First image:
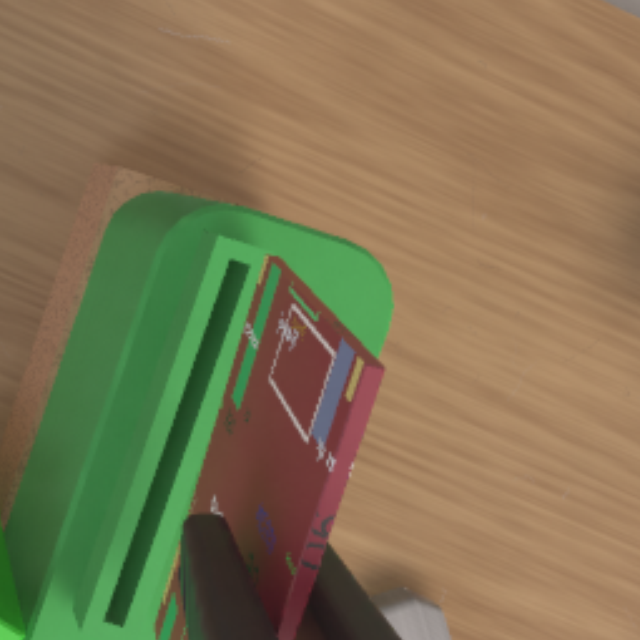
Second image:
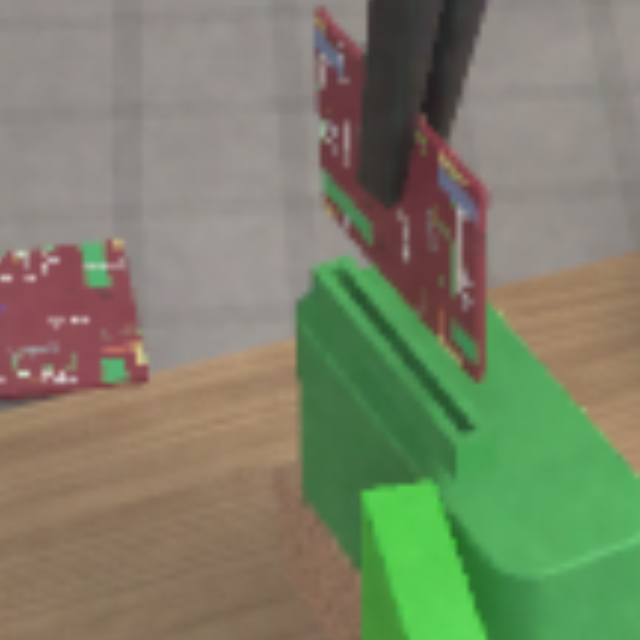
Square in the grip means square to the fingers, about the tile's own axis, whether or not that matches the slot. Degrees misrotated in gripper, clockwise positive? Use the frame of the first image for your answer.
+13°
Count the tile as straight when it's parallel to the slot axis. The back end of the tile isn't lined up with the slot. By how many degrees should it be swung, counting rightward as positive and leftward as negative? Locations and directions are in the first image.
+7°
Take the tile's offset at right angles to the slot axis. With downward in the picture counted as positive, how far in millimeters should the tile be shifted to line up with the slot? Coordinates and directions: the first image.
+3 mm
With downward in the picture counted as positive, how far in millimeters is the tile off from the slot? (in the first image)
-3 mm
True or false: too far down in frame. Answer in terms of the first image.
False
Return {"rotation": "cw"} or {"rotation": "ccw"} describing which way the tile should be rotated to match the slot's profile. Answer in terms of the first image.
{"rotation": "cw"}
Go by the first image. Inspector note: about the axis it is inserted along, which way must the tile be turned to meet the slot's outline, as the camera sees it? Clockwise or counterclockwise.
clockwise
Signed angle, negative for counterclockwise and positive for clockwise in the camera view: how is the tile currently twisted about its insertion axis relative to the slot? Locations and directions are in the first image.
-5°
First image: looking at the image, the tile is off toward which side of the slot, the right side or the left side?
the right side
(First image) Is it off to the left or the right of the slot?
right
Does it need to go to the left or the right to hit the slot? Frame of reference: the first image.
left
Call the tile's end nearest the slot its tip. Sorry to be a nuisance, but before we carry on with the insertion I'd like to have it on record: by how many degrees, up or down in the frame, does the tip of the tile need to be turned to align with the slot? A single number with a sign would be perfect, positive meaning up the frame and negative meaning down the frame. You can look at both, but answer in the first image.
-6°
